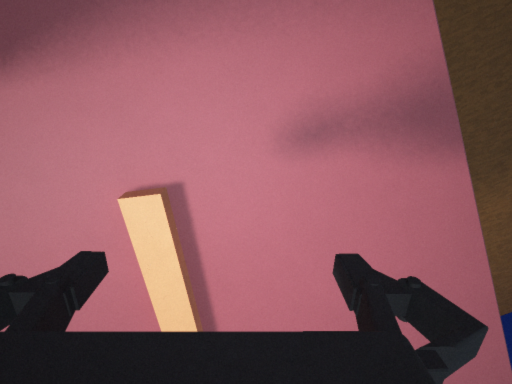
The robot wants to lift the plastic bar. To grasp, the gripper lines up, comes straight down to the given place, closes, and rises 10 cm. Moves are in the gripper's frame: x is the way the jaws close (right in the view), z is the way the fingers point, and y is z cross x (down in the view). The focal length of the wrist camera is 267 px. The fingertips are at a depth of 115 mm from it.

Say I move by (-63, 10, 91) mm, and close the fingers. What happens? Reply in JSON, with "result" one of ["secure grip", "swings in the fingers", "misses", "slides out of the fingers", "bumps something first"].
{"result": "secure grip"}

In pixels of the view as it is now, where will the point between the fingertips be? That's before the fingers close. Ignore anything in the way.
(149, 199)

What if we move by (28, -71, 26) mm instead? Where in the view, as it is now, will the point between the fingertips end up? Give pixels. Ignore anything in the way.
(291, 87)

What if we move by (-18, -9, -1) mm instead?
(179, 245)

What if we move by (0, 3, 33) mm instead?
(227, 230)

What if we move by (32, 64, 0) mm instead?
(285, 365)
